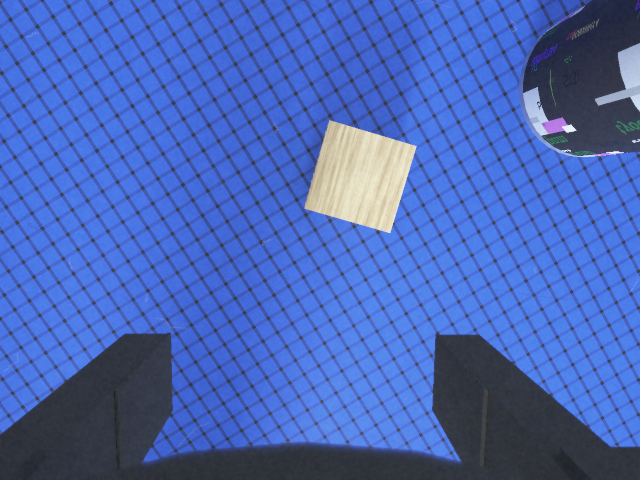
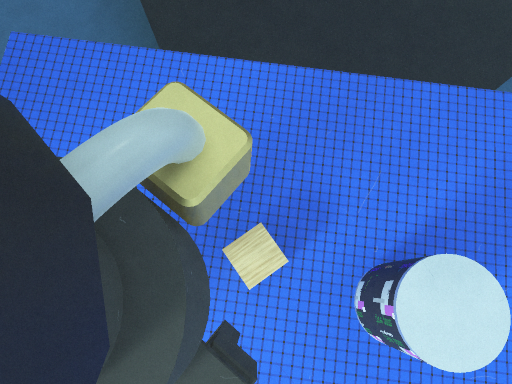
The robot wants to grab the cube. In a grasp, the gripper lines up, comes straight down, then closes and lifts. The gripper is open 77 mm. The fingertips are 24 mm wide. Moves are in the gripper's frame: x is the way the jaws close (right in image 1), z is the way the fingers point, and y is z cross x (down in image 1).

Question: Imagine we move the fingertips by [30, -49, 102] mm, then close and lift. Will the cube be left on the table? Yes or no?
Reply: No

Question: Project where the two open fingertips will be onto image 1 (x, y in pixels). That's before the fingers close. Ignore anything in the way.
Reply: [288, 196] and [440, 198]

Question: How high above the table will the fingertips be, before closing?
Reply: 16 mm

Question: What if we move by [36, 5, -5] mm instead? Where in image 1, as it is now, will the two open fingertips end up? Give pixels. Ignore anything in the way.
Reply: [295, 394] and [560, 394]

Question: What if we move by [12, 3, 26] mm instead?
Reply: [227, 349] and [445, 350]

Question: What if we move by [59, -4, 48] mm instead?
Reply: [356, 315] and [546, 316]
